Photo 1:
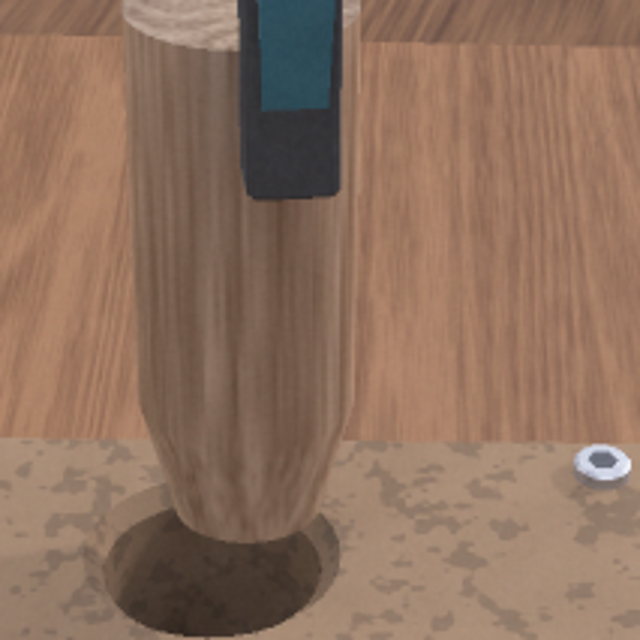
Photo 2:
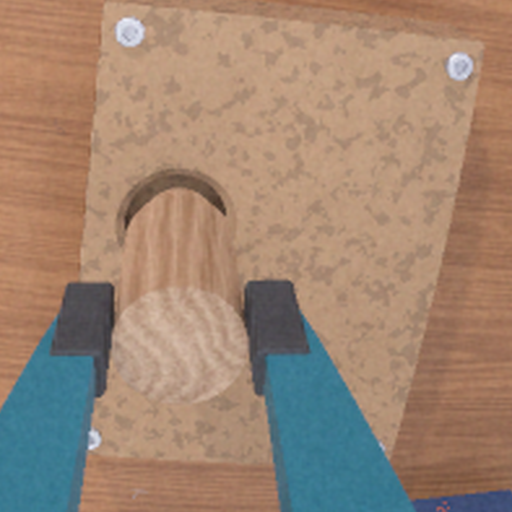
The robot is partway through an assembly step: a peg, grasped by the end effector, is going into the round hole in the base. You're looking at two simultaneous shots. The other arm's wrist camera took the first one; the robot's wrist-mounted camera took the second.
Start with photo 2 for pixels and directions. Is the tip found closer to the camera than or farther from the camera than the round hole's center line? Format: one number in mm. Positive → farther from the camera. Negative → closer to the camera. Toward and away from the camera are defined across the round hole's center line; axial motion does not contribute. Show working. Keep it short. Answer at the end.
Photo 2: tip at x=179, y=221, round hole at x=176, y=226
Photo 1: tip at x=247, y=501, round hole at x=212, y=553
Let g be the gap along the axis, d the offset away from photo 2's camera, and s the offset to the right in photo 2
s ≈ 0.6 mm
In photo 2 it looks -0.9 mm out along the axis: 0.39 g + 0.92 d = -0.9
In photo 1 it looks 5.1 mm out along the axis: 0.78 g - 0.14 d - 0.6 s = 5.1
Solving: g = 6.3 mm, d = -3.7 mm
Answer: -3.7
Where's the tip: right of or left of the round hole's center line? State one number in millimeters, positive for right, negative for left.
0.6
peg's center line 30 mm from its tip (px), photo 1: x=244, y=230
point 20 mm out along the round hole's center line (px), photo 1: x=208, y=389
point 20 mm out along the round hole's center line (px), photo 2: x=183, y=265
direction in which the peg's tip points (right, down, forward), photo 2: [0.06, -0.26, 0.96]
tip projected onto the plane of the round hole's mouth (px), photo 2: x=176, y=210
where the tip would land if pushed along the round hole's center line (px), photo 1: x=248, y=551
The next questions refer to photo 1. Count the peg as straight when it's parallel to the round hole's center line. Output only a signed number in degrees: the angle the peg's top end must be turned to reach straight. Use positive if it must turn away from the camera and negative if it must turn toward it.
-4
